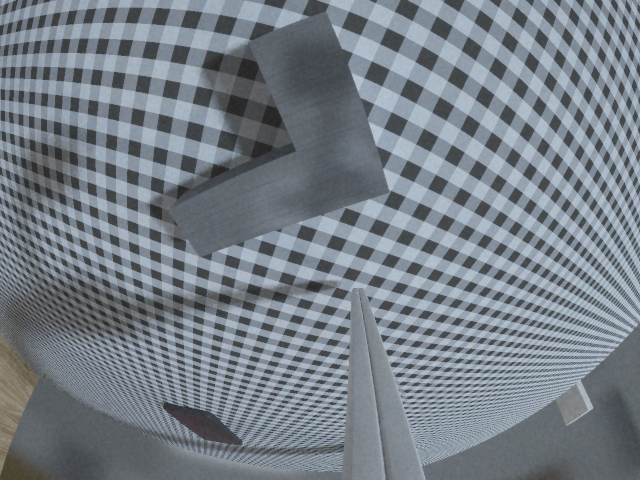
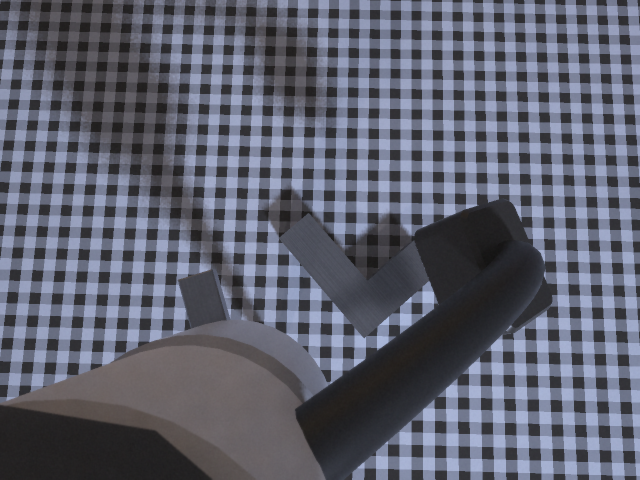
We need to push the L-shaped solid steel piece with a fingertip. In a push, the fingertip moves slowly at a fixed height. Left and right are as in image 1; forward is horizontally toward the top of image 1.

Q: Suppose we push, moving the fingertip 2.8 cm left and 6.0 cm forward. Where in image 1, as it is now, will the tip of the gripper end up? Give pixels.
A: (287, 160)

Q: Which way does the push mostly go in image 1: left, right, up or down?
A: up

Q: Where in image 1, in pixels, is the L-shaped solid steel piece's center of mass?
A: (283, 156)

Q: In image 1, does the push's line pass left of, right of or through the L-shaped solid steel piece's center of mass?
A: Through it

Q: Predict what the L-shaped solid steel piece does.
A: It slides along with almost no turn.

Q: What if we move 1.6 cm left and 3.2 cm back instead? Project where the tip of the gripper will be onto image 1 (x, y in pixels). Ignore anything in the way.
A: (321, 333)
